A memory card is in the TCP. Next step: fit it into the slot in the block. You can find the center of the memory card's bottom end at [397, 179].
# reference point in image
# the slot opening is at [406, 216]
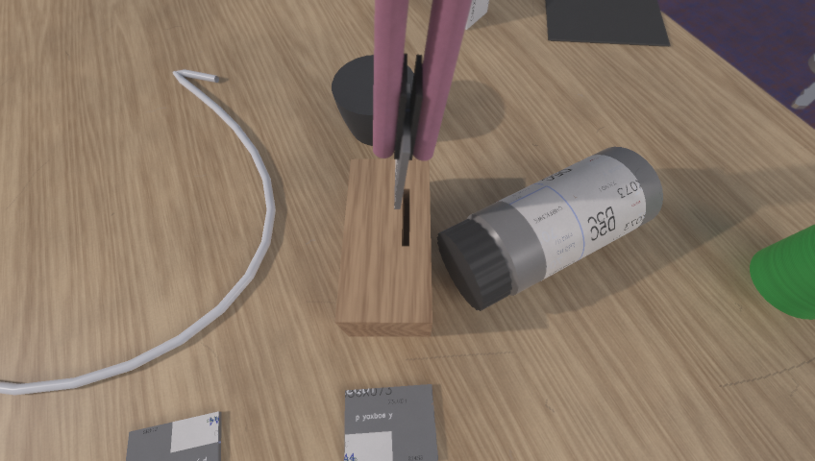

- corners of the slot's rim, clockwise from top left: [402, 188], [410, 188], [409, 246], [401, 246]
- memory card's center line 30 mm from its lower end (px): [406, 120]
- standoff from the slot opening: 15.1 mm
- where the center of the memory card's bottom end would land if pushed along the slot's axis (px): [400, 201]
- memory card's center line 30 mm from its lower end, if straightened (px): [391, 118]
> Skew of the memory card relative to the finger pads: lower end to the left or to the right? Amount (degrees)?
0 degrees
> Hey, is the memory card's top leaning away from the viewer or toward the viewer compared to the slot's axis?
toward
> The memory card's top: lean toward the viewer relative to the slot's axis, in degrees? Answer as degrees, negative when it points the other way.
2
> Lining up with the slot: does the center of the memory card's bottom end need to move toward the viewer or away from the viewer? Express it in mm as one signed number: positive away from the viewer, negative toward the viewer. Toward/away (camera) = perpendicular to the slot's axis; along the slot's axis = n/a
-6.8
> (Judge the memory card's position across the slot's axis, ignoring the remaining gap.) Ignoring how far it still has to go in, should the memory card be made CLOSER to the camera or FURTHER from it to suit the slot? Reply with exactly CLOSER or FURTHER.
CLOSER
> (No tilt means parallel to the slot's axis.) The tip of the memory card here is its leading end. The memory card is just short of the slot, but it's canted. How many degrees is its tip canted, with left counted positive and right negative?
+7°
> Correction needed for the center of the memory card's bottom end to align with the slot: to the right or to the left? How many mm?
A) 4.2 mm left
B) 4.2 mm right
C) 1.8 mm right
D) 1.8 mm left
C
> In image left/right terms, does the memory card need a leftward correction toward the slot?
No
